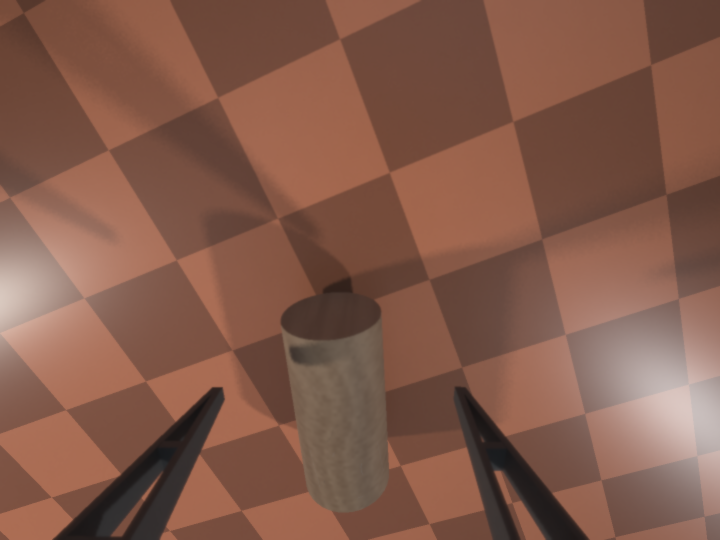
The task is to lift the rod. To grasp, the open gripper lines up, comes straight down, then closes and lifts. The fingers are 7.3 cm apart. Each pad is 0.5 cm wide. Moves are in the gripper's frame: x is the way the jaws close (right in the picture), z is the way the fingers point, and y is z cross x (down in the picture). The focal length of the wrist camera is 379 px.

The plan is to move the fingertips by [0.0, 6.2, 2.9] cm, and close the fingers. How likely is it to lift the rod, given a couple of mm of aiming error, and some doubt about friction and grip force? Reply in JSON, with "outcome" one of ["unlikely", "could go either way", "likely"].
{"outcome": "likely"}

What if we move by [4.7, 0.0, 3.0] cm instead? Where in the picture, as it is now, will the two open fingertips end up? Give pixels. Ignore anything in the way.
[369, 342] and [559, 341]
